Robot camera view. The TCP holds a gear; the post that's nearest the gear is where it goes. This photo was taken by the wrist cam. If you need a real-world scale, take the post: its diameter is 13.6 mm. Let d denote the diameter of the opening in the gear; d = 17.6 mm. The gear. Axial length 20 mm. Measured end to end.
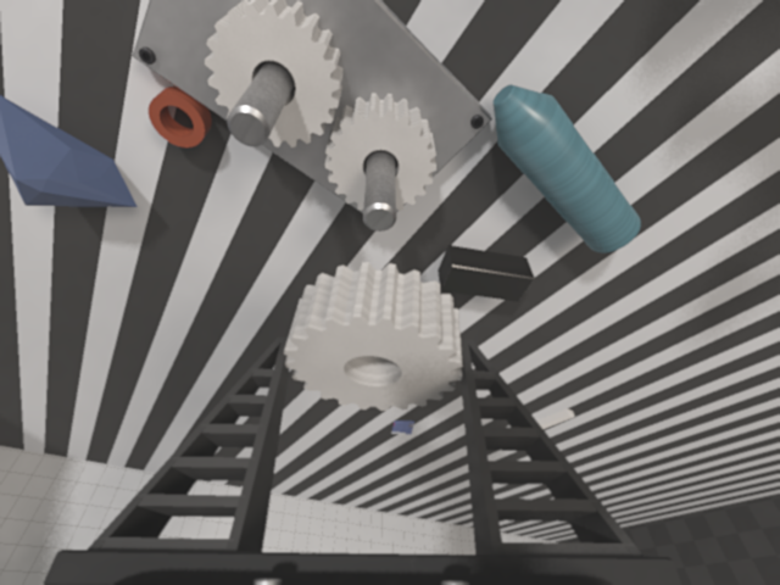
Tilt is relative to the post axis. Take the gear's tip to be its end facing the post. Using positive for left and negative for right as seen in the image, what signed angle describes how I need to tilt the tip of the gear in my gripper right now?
4°

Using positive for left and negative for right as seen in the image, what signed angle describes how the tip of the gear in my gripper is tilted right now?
-4°

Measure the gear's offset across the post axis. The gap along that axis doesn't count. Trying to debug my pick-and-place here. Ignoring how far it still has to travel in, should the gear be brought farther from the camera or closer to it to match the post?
Closer

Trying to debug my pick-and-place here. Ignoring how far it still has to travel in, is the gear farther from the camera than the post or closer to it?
Farther

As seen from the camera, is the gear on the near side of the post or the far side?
far

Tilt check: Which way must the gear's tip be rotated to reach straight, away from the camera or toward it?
The tip must be rotated 2° away from the camera.
